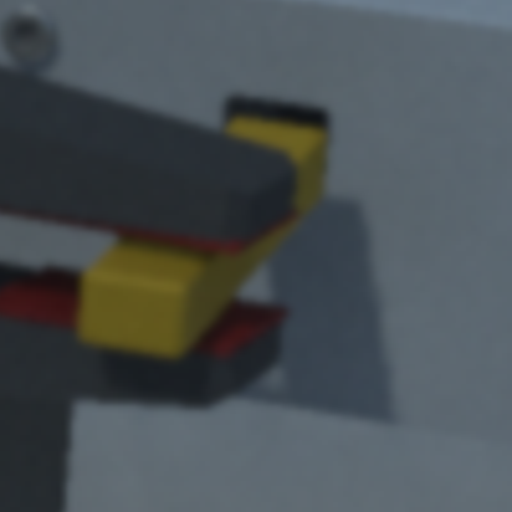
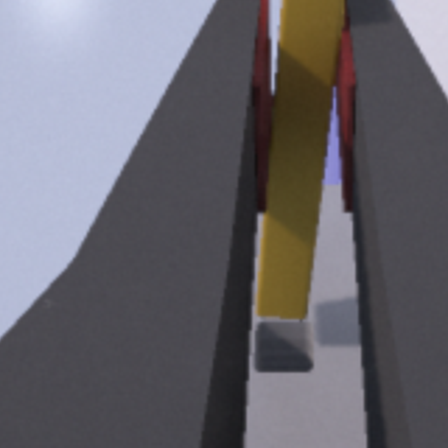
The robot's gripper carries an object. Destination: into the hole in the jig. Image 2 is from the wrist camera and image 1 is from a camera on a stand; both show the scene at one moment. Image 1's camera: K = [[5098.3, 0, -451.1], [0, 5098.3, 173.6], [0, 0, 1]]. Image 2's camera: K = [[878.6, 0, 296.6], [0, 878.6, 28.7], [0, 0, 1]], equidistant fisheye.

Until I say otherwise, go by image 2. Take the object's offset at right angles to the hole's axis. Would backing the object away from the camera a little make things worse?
Yes

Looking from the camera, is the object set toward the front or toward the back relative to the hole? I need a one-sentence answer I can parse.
It is set toward the back.

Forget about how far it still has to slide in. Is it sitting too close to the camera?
No

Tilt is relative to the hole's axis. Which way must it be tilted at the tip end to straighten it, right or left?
right

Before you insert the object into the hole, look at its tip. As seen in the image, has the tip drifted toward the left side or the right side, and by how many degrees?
The left side, 5.6 degrees

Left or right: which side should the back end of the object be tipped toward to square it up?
Left
